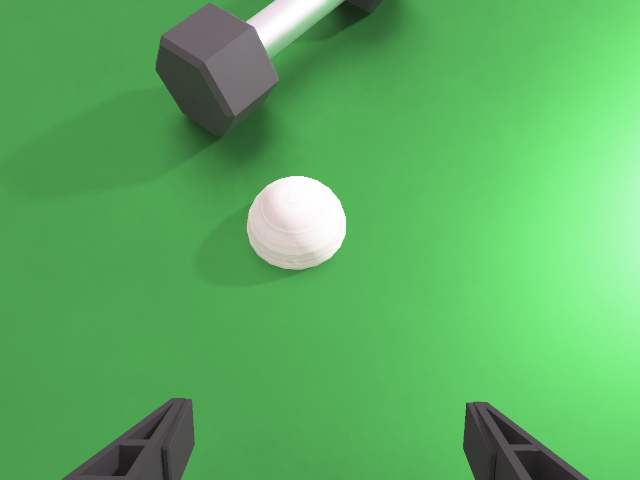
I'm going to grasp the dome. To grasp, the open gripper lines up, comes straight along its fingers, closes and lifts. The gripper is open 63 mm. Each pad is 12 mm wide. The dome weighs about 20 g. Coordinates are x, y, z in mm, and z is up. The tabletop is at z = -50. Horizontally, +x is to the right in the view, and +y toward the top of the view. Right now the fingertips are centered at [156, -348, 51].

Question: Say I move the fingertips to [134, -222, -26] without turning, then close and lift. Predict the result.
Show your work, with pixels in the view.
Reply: Open fingertips: [213, 186] and [345, 186]
Their height above the table: 24 mm
Way in: clear.
The fingers overlap it by 8 mm from their tips.
They meet a corner or a slope.
That's too steep for friction to hold.
Answer: It slips out of the fingers as they lift.

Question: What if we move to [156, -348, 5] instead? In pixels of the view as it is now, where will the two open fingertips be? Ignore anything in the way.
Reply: [225, 455] and [431, 458]

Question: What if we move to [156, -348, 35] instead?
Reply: [206, 435] and [450, 438]
